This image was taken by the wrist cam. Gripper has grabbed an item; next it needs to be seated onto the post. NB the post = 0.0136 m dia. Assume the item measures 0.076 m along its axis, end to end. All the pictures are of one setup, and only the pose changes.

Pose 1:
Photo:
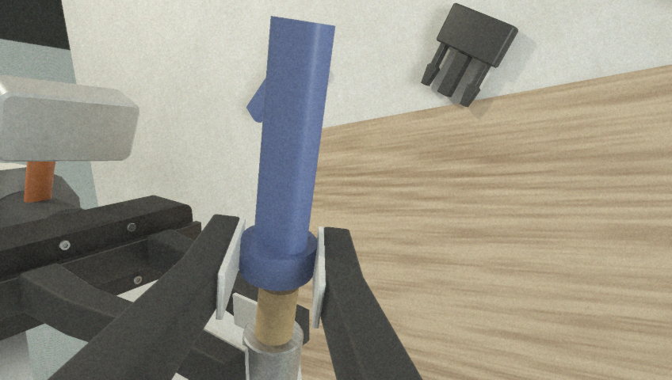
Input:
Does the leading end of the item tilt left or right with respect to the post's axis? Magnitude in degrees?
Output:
Right, 0.4°
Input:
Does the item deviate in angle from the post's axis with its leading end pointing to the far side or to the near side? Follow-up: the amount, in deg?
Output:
Far side, 0.7°
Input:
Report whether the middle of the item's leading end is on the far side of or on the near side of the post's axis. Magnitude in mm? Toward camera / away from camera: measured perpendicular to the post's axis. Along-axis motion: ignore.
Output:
Near side, 2.7 mm
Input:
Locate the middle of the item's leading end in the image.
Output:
(276, 269)
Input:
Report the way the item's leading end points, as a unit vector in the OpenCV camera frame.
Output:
[-0.14, 0.92, 0.37]

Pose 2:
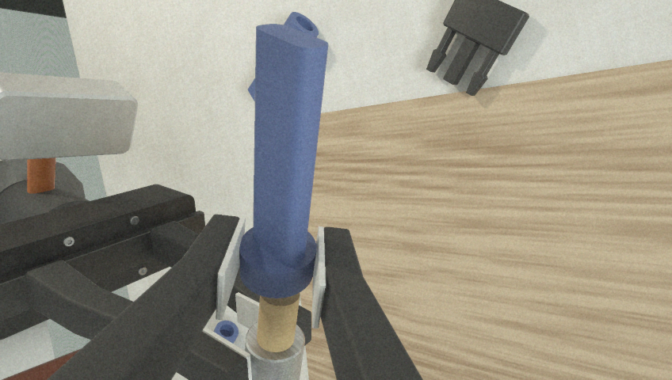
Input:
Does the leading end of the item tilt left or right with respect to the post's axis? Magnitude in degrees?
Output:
Right, 1.3°
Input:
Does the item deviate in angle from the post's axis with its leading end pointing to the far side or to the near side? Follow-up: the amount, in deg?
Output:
Far side, 8.6°
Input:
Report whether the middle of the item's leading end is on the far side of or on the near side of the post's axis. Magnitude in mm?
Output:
Far side, 0.3 mm
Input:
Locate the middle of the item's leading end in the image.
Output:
(277, 270)
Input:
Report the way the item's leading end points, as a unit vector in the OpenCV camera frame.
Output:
[-0.12, 0.82, 0.56]

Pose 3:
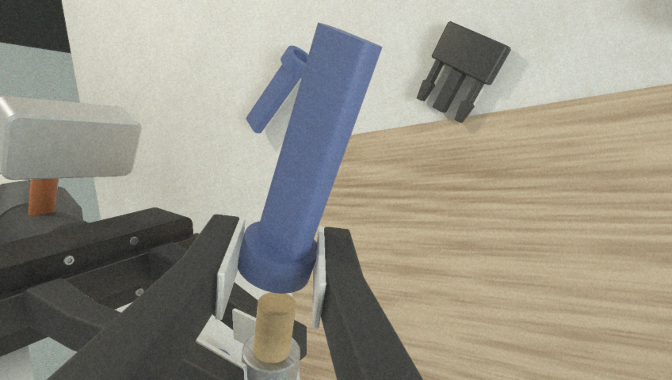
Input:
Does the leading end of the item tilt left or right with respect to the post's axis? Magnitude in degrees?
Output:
Left, 9.7°
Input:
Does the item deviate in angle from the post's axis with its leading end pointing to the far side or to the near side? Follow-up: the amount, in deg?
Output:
Far side, 3.7°
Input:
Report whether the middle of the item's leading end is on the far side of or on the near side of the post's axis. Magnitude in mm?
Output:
Near side, 4.7 mm
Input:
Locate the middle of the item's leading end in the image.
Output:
(273, 268)
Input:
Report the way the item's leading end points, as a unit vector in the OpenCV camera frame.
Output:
[-0.31, 0.87, 0.39]

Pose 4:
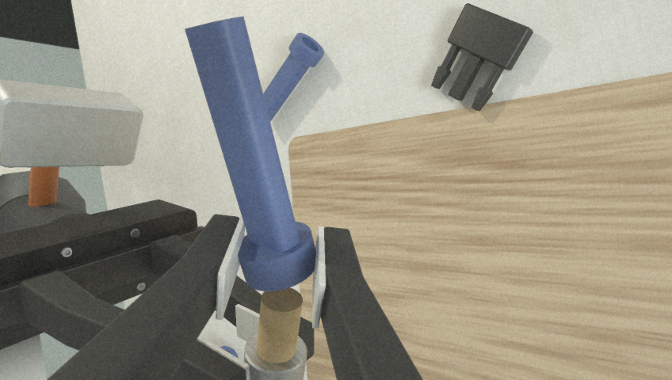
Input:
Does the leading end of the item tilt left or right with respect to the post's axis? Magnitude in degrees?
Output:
Right, 18.7°
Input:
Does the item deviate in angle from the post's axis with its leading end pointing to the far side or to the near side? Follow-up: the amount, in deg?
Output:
Far side, 0.5°
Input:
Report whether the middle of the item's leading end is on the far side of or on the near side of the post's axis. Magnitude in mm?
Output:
Far side, 4.1 mm
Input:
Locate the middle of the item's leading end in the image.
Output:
(281, 268)
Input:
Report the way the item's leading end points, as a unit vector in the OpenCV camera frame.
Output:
[0.18, 0.90, 0.38]

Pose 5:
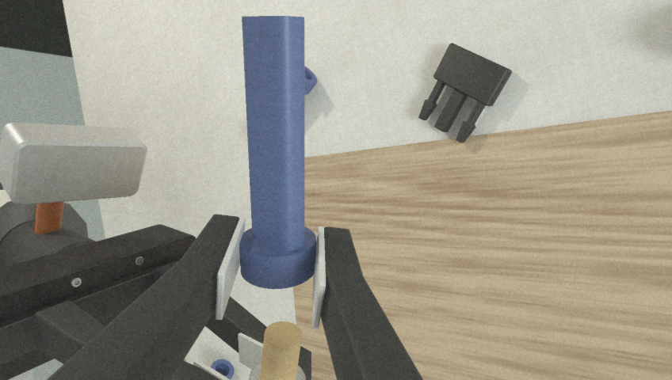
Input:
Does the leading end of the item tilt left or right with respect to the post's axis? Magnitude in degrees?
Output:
Right, 6.9°
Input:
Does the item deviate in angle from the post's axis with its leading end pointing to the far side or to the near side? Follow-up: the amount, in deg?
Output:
Near side, 1.5°
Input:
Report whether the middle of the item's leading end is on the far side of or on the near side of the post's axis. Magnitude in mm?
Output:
Near side, 3.7 mm
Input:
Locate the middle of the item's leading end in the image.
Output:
(278, 268)
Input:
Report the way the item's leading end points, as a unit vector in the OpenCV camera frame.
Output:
[-0.02, 0.94, 0.34]

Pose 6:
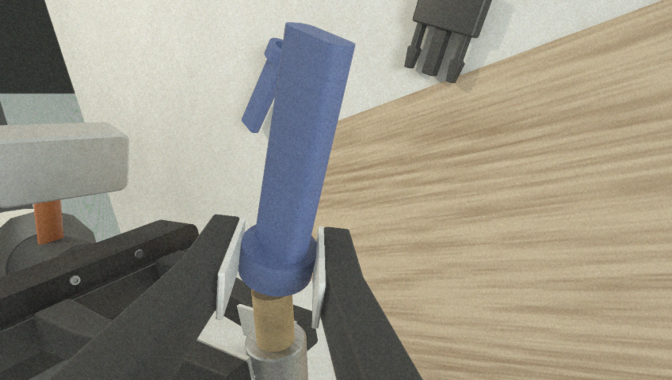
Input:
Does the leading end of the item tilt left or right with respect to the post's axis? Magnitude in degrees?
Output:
Left, 11.1°
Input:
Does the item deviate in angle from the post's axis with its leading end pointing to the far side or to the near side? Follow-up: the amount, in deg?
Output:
Far side, 11.9°
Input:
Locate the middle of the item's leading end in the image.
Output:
(275, 269)
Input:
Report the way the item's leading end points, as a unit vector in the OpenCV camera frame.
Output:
[-0.21, 0.84, 0.50]

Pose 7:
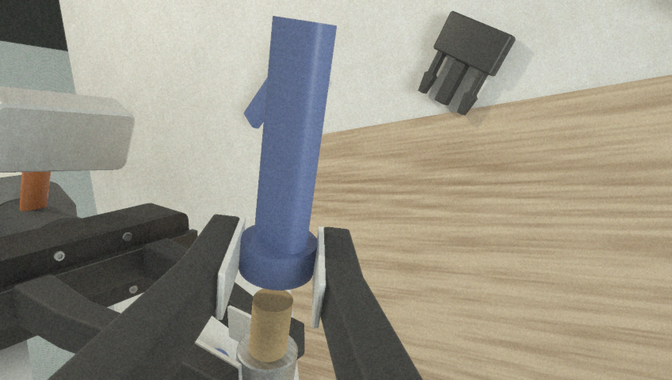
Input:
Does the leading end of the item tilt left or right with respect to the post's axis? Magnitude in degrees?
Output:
0.0°
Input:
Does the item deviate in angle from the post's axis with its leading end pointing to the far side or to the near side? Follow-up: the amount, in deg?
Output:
0.0°
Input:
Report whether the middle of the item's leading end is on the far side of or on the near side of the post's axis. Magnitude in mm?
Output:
0.0 mm
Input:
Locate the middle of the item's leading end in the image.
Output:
(276, 268)
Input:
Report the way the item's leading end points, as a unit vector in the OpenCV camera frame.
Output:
[-0.15, 0.92, 0.36]
